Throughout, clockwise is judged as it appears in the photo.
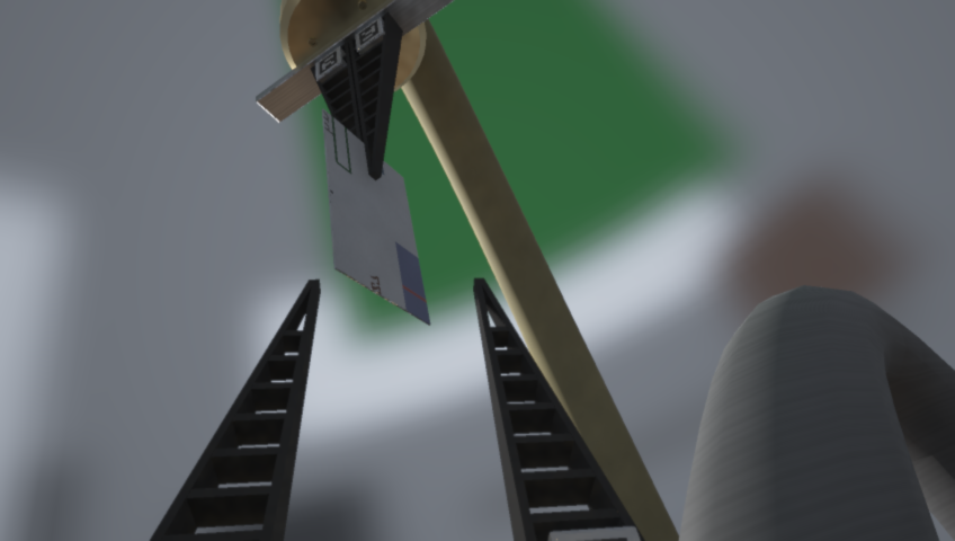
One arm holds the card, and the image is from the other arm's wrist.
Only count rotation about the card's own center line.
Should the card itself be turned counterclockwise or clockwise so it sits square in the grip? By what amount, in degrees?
clockwise, 3°
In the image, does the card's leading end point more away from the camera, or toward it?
toward
